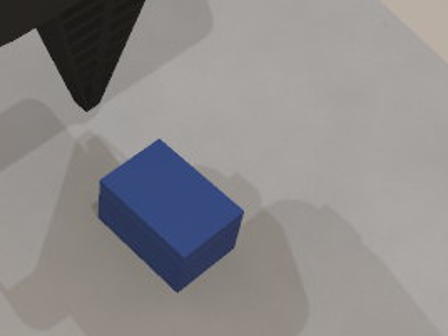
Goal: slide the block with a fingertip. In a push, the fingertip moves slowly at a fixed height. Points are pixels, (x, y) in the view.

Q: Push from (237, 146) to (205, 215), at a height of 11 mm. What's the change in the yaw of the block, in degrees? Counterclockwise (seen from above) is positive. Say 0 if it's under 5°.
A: -20
